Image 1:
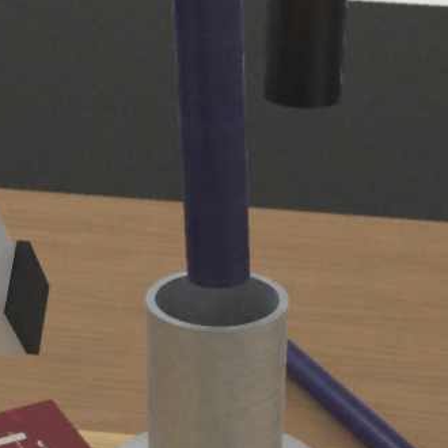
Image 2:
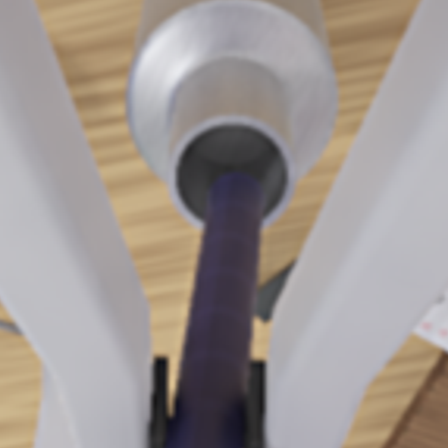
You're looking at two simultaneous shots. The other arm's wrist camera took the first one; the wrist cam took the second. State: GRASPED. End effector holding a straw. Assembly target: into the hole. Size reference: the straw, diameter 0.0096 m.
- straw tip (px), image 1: (218, 275)
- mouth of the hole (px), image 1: (217, 297)
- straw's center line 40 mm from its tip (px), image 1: (207, 7)
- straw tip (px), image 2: (236, 199)
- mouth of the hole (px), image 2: (231, 177)
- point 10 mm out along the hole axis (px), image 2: (231, 201)
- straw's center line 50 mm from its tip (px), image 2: (217, 345)
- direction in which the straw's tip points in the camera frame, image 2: [0.11, -0.55, 0.83]
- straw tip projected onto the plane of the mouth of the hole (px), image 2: (236, 188)
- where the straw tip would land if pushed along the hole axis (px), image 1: (218, 303)
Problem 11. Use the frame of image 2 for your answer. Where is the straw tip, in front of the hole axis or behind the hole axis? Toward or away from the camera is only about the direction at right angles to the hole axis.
behind
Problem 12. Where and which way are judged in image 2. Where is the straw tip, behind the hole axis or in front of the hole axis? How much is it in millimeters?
behind, 2 mm
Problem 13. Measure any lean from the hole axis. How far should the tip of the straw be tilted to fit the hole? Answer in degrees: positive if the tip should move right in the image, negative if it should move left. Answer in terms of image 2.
-3°
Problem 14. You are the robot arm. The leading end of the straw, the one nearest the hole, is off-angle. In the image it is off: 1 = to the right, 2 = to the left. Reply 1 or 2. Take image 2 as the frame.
1
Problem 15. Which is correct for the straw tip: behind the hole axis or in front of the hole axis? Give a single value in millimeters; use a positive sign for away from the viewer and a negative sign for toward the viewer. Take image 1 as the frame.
-2
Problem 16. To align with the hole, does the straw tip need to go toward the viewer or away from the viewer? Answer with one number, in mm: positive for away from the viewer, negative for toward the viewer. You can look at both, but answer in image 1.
2
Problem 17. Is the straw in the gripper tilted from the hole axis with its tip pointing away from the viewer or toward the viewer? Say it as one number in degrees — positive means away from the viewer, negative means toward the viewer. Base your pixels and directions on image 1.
-1
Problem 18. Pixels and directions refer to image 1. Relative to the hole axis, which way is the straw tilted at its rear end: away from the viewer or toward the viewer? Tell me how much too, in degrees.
away, 1 degree
